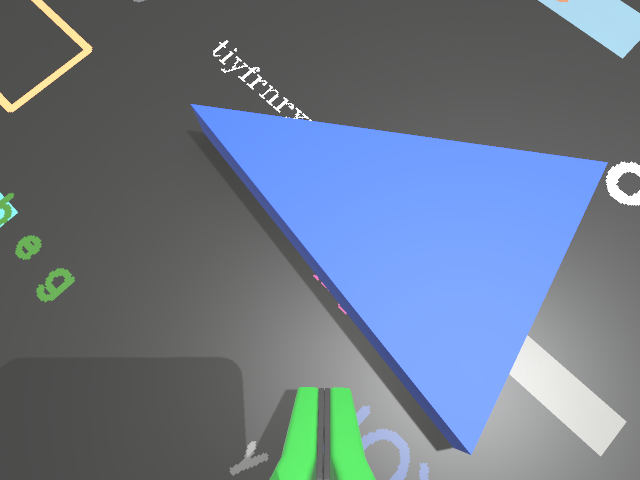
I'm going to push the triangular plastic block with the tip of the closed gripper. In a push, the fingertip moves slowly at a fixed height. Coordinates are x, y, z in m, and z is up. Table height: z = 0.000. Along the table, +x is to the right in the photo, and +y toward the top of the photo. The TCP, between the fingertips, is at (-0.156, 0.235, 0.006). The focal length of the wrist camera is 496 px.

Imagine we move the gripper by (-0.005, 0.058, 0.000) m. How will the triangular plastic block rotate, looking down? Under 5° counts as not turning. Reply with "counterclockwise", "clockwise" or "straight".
clockwise

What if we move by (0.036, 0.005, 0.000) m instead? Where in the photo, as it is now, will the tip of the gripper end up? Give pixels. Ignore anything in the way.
(480, 393)

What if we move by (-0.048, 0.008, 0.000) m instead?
(118, 381)
